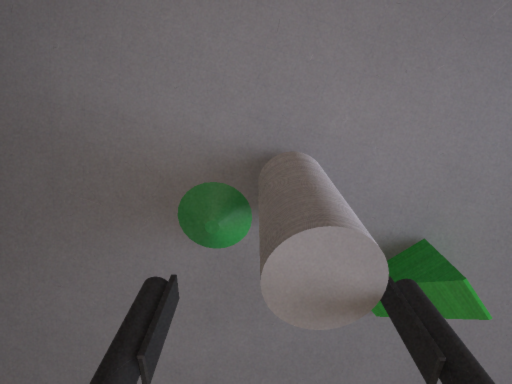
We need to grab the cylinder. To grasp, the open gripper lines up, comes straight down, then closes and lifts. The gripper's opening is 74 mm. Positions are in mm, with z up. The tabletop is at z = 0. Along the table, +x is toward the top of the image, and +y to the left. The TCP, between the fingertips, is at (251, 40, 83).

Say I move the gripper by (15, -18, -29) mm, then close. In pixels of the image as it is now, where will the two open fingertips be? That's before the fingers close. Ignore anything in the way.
(231, 213) and (400, 215)

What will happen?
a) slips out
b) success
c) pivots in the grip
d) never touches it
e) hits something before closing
b
